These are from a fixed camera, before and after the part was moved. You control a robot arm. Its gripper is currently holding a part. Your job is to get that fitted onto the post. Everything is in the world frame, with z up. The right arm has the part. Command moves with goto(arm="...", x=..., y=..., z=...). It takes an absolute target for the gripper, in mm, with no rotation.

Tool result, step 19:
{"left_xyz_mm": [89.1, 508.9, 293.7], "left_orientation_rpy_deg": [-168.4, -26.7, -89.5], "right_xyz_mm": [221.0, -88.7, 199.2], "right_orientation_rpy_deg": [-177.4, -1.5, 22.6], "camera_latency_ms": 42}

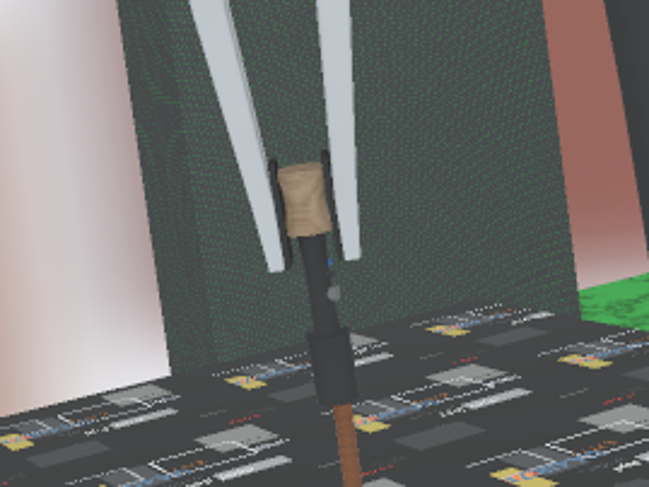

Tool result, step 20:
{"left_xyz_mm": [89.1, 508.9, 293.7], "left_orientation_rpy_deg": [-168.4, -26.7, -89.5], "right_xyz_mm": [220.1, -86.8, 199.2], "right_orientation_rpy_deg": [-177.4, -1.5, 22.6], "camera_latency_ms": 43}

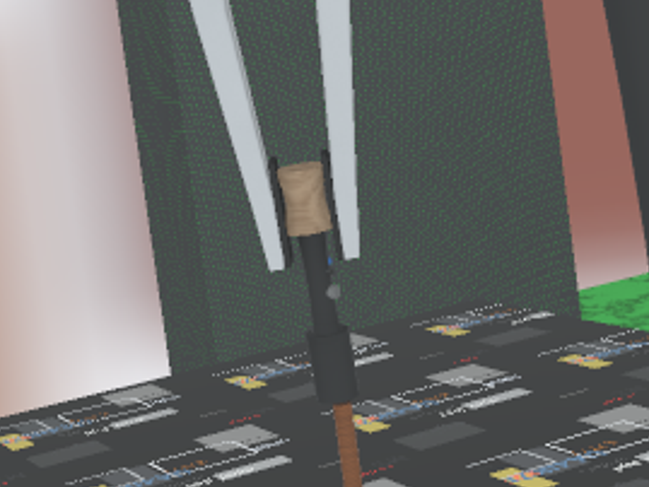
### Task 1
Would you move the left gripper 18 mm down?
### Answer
goto(arm="left", x=89.1, y=508.9, z=275.7)
